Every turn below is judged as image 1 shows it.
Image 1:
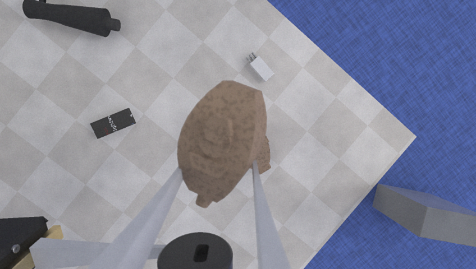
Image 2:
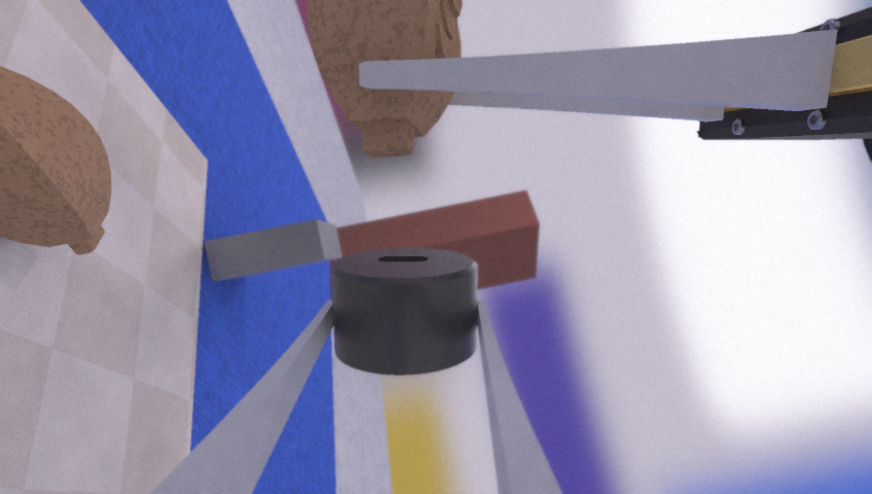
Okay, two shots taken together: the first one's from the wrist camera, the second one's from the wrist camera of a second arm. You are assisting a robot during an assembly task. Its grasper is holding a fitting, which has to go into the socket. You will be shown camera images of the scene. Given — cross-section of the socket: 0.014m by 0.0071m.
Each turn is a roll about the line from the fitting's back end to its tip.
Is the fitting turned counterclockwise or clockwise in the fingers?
Clockwise

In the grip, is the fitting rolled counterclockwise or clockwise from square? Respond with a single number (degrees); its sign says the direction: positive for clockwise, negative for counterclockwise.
16
